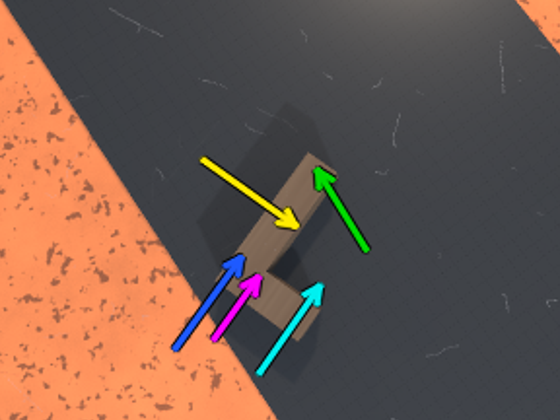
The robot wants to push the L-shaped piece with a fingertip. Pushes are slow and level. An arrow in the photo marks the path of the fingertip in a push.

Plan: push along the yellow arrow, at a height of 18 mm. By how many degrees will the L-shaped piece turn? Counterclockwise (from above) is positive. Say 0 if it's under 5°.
-27
